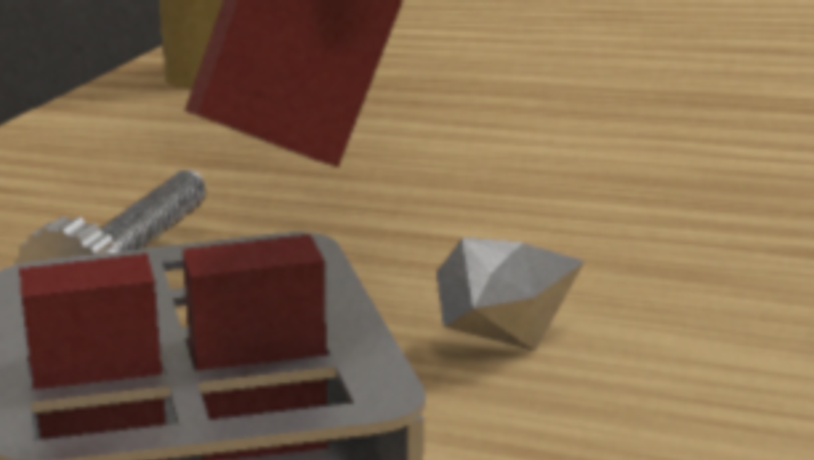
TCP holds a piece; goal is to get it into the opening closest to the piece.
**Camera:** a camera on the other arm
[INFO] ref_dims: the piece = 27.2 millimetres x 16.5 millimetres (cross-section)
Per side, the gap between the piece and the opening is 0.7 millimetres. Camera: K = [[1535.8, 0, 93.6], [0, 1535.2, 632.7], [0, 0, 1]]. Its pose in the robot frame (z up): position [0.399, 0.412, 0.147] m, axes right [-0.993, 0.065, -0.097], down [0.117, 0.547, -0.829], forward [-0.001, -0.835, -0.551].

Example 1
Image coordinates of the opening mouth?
[274, 392]
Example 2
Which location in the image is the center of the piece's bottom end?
[259, 139]
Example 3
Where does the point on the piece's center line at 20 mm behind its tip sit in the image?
[301, 27]
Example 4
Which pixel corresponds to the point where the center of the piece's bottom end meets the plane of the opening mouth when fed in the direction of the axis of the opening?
[269, 394]
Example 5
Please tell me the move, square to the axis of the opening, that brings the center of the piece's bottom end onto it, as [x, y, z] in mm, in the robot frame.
[-1.0, -0.4, 0.0]
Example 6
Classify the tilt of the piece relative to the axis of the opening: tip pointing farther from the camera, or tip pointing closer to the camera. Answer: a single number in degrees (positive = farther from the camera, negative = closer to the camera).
-18
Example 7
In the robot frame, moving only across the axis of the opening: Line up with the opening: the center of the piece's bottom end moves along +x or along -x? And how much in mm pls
-x, 1 mm
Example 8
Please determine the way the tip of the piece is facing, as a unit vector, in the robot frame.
[0.44, 0.22, -0.87]
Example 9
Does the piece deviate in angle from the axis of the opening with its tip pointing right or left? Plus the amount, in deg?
left, 24 deg
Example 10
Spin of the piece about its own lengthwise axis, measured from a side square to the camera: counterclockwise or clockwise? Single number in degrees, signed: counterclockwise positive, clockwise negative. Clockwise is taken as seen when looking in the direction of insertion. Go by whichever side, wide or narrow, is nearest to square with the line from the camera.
11
